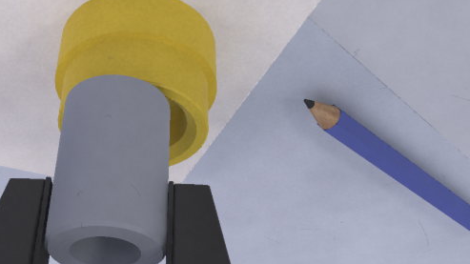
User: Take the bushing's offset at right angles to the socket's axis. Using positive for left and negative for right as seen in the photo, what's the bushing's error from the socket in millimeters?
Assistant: +3 mm
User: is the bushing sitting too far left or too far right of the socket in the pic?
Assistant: too far left
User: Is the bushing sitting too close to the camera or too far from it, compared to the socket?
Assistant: Too close
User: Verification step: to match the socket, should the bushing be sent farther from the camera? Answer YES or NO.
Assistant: YES
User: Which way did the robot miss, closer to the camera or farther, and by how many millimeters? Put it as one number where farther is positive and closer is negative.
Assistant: -9 mm
